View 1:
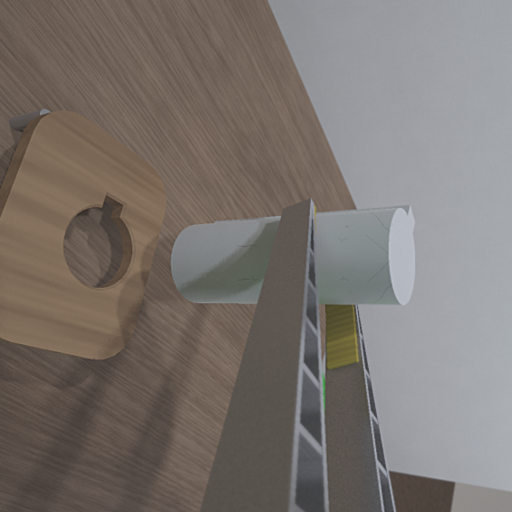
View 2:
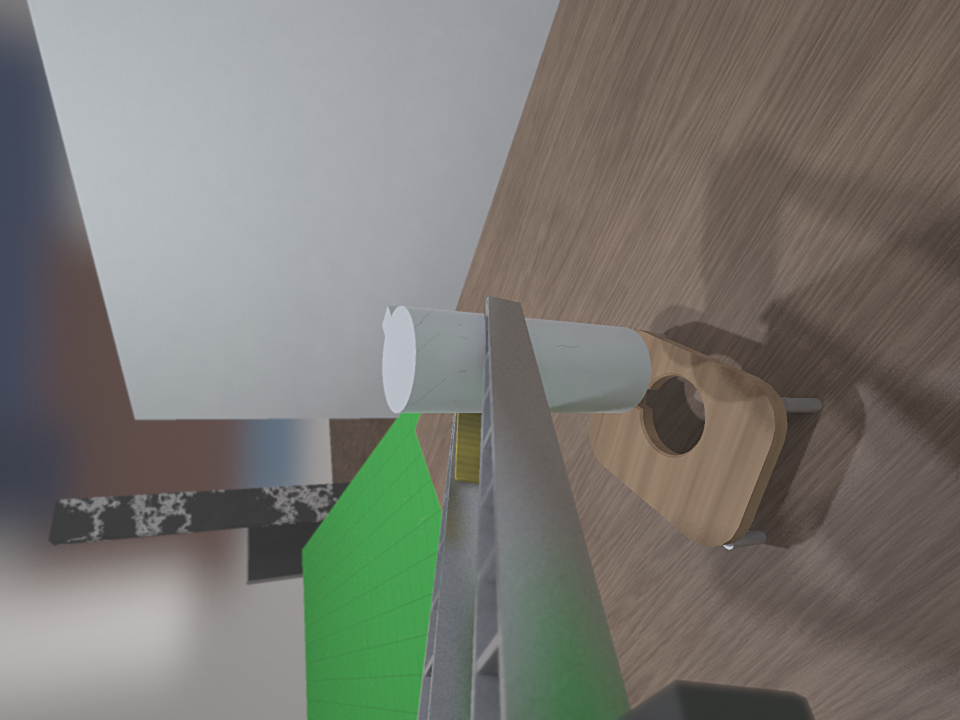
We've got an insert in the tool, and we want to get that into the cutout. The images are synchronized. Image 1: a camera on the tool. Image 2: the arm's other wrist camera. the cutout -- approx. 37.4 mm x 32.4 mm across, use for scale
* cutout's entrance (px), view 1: [102, 247]
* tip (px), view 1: [198, 263]
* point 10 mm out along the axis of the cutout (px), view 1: [120, 246]
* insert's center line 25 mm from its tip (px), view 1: [251, 261]
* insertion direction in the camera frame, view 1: [-0.90, 0.04, 0.44]
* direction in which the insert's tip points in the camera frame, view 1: [-0.90, 0.04, 0.44]
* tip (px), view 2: [619, 369]
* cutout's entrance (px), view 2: [670, 414]
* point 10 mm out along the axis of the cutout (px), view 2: [651, 414]
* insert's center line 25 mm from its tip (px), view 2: [562, 367]
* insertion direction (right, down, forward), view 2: [0.89, 0.04, 0.45]
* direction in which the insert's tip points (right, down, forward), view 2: [0.89, 0.04, 0.45]
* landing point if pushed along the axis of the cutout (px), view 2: [686, 373]
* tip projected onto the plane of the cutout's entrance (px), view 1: [136, 265]
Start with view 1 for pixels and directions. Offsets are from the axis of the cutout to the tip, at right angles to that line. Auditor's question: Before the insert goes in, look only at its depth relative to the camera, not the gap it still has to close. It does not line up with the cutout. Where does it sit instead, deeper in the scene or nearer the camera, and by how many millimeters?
Deeper in the scene, 16.7 mm
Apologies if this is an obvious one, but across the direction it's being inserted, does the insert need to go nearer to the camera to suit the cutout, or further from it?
nearer
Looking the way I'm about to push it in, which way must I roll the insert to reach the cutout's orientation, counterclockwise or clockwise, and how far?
Counterclockwise, 22.7°.
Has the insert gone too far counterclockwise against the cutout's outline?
No
